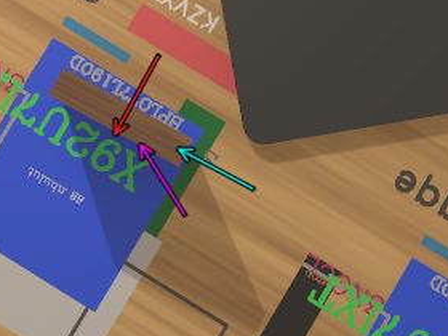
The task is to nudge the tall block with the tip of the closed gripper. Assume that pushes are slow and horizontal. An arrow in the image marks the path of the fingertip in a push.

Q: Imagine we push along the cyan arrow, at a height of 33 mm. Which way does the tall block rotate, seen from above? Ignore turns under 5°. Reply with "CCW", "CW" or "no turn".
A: no turn
